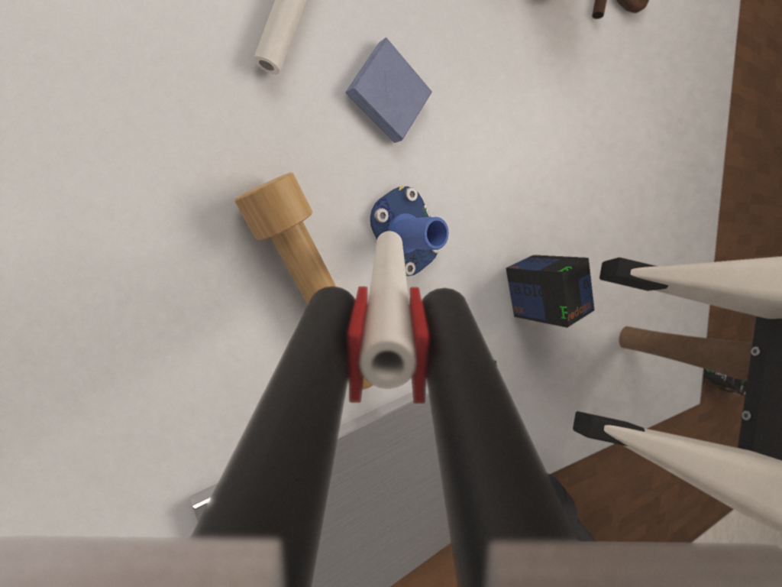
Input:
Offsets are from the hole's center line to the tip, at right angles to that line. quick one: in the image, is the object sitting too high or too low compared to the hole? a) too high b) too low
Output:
b
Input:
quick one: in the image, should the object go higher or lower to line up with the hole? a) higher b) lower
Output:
a
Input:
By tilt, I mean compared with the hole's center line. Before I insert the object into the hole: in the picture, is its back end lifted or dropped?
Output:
Dropped
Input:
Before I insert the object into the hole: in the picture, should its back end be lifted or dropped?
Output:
Lifted
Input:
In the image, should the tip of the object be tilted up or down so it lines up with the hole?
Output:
down
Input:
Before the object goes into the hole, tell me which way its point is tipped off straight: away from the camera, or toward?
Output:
Away
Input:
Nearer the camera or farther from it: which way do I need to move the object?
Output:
Farther from it.
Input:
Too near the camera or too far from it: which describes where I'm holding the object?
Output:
Too near the camera.
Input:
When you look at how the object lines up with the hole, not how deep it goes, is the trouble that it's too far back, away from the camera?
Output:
No
